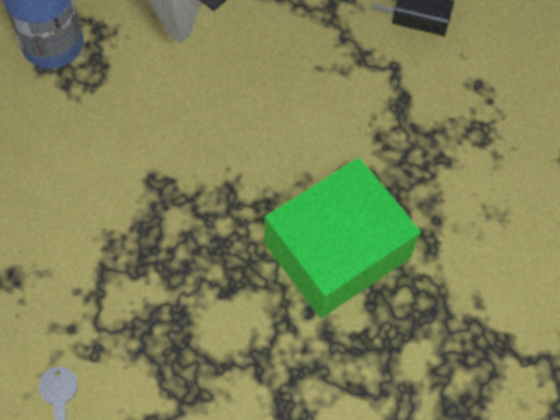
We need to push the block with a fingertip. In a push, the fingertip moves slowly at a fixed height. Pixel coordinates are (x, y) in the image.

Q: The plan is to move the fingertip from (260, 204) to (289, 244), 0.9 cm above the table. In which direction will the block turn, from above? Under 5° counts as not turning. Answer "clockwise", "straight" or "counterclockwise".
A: counterclockwise
